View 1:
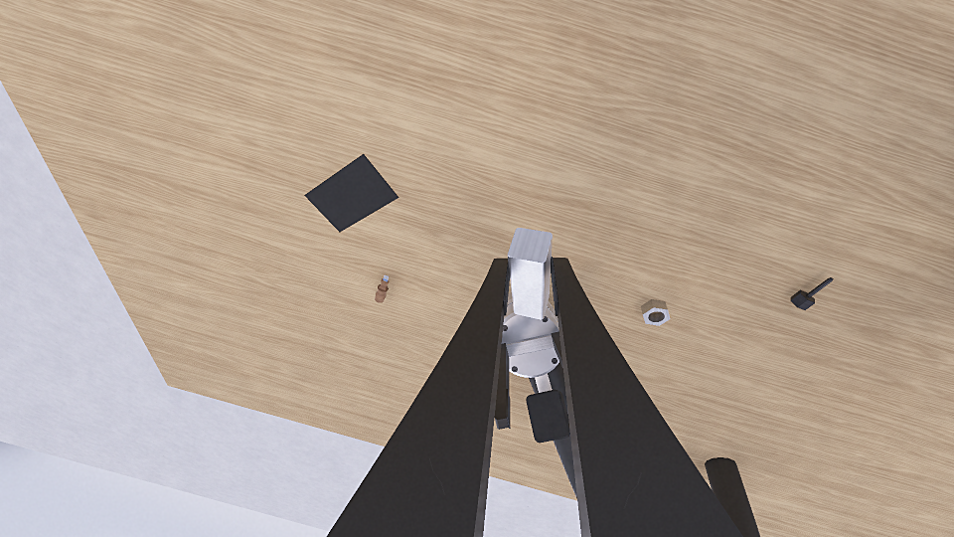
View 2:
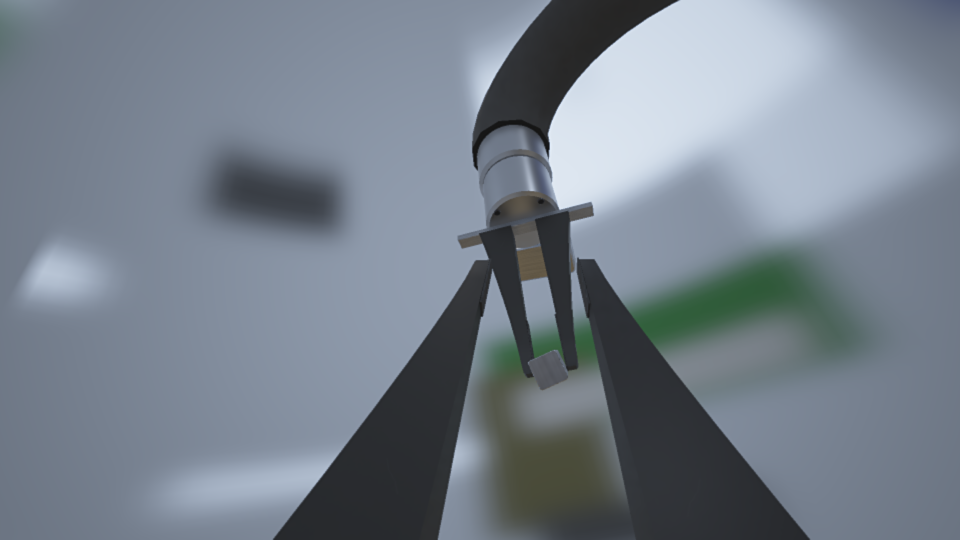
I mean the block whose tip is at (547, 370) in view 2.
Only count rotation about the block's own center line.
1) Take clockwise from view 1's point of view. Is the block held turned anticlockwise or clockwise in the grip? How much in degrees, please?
Clockwise, 13.5 degrees
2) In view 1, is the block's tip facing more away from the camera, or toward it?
Away
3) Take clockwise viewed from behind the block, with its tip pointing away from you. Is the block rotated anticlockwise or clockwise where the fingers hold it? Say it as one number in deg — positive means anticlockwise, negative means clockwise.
-13.5
